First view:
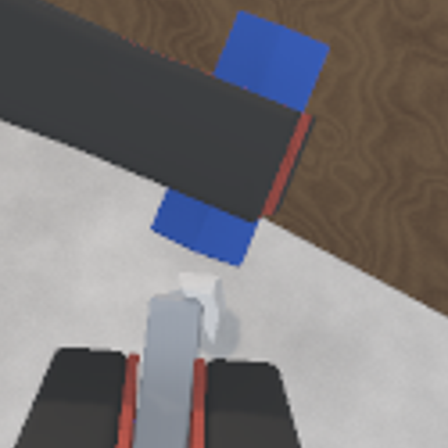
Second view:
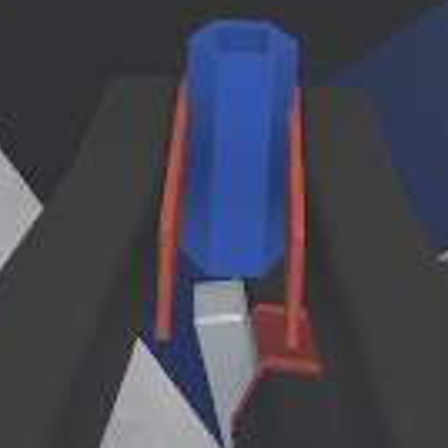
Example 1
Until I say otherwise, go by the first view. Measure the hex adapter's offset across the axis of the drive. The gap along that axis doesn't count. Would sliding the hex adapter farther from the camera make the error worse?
No
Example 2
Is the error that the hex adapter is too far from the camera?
No
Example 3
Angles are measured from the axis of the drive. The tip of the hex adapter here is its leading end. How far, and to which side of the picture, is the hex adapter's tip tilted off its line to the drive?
16° to the left
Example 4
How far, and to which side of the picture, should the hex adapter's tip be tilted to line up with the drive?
16° to the right
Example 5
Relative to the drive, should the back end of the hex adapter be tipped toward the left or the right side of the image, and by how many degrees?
Toward the left side, 16 degrees
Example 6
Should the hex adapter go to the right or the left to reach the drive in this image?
The left
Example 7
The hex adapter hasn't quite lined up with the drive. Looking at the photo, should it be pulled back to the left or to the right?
It should be pulled back to the left.
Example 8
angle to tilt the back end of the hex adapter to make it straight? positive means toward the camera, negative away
-13°
